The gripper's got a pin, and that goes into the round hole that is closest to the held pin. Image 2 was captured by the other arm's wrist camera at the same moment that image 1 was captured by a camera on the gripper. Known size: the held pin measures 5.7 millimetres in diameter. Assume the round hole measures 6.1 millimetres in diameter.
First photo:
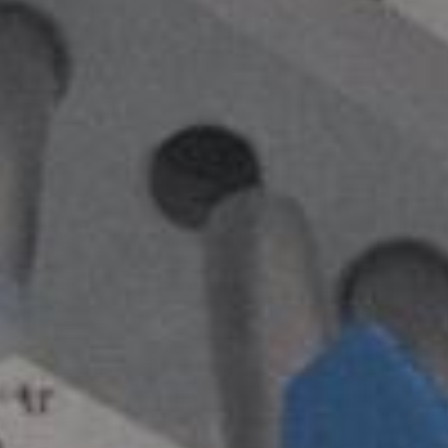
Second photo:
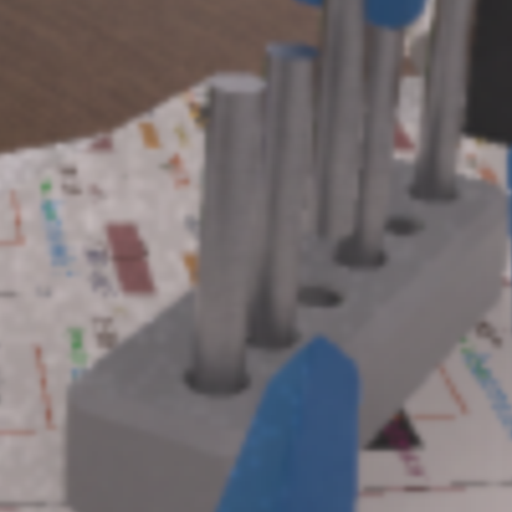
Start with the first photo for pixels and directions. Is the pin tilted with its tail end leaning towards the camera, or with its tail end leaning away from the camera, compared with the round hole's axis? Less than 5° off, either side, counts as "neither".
neither
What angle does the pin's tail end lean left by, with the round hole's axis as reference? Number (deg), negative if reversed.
-1
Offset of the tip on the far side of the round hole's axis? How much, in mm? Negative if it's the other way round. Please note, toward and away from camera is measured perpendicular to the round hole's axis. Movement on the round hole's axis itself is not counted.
-0.3
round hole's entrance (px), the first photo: (205, 182)
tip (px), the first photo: (257, 242)
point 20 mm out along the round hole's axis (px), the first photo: (209, 333)
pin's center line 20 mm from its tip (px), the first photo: (279, 419)
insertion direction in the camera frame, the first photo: [-0.03, -0.37, 0.93]
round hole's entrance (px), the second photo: (316, 293)
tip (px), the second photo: (329, 227)
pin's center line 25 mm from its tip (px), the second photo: (346, 18)
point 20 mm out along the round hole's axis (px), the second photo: (330, 134)
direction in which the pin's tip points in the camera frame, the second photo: [-0.10, 0.92, 0.38]
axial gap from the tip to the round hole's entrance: 9.6 mm
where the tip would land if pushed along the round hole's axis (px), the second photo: (322, 303)
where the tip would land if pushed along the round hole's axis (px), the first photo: (252, 175)
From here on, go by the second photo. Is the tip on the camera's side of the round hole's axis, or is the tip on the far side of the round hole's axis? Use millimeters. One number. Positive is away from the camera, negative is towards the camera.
-2.4
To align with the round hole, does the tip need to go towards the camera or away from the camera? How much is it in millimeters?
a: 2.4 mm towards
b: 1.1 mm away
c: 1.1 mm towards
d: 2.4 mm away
d
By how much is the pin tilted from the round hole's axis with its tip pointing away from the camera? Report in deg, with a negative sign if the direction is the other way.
+1
